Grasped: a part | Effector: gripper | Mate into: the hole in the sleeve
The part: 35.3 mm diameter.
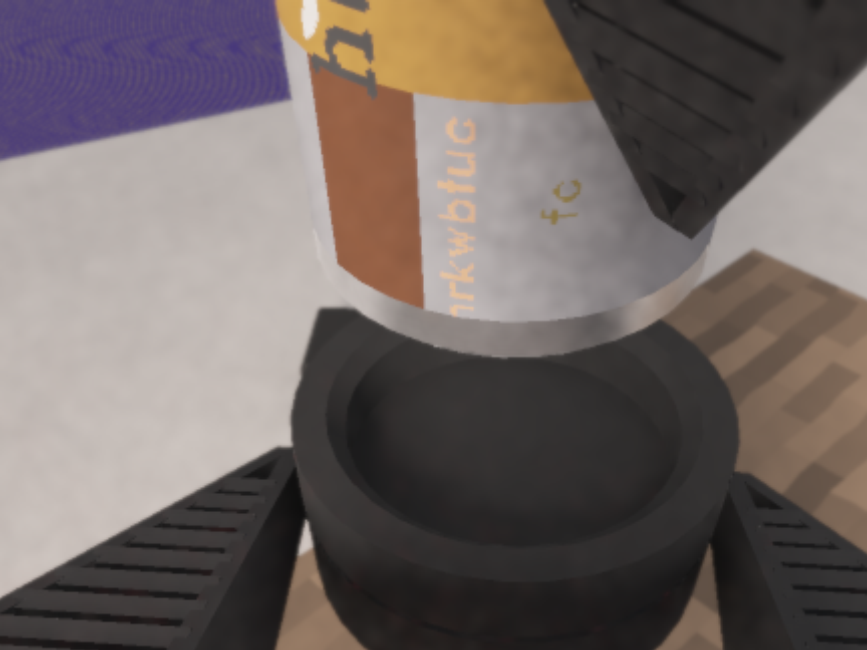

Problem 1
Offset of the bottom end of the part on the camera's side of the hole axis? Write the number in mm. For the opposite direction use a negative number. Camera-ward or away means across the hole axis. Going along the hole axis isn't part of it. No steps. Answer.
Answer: 3.6

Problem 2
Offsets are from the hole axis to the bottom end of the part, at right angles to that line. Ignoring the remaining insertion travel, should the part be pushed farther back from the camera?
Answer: Yes.

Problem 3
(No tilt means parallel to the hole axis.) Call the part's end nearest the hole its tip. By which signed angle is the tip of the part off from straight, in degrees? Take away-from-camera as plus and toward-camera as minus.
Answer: +3.1°

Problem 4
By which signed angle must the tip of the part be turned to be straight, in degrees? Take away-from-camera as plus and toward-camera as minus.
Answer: -3.1°
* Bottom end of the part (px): (509, 245)
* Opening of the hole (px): (513, 402)
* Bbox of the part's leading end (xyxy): [341, 159, 679, 357]
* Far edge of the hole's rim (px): (517, 304)
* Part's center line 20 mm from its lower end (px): (519, 15)
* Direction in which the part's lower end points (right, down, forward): [0.01, 0.65, 0.76]
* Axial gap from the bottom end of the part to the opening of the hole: 22.6 mm
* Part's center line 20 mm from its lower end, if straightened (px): (520, 10)
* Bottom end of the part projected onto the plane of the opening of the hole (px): (501, 423)
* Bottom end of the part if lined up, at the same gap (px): (523, 225)
